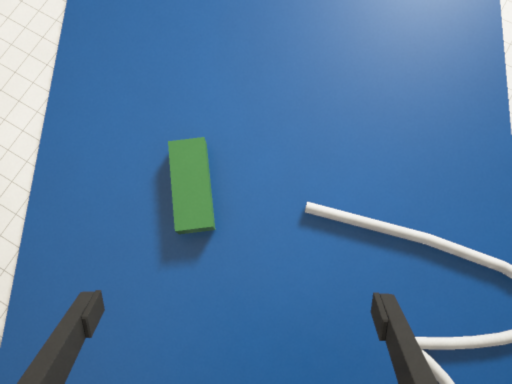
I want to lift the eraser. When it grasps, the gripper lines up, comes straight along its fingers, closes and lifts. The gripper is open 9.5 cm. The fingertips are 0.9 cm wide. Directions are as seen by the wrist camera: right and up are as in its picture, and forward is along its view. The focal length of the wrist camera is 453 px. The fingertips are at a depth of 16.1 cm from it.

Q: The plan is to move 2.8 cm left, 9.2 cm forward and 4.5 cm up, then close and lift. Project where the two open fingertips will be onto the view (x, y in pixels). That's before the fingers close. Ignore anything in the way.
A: [108, 180] and [278, 181]

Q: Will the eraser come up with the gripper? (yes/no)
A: yes

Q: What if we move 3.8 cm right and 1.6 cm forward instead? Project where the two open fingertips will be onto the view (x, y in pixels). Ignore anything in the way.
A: [213, 289] and [457, 291]

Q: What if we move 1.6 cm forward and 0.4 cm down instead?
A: [117, 299] and [361, 301]

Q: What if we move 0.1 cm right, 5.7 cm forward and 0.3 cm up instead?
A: [145, 265] and [343, 266]
